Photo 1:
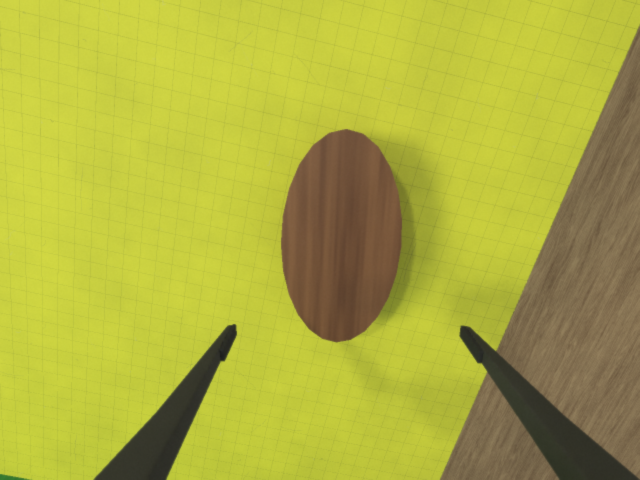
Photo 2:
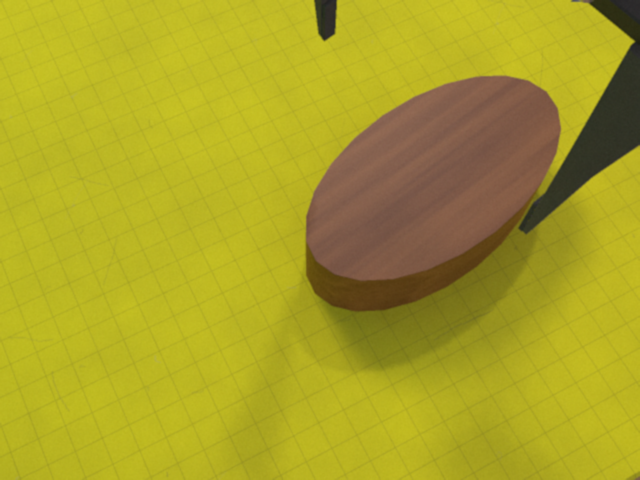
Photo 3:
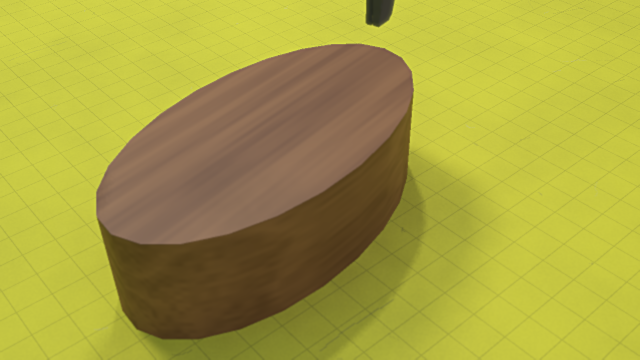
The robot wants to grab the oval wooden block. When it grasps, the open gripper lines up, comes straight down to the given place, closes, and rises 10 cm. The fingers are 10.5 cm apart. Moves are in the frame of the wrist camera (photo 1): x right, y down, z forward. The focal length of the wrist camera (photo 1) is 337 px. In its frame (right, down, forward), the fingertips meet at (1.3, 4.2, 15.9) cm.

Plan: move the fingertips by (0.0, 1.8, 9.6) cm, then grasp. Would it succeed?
No
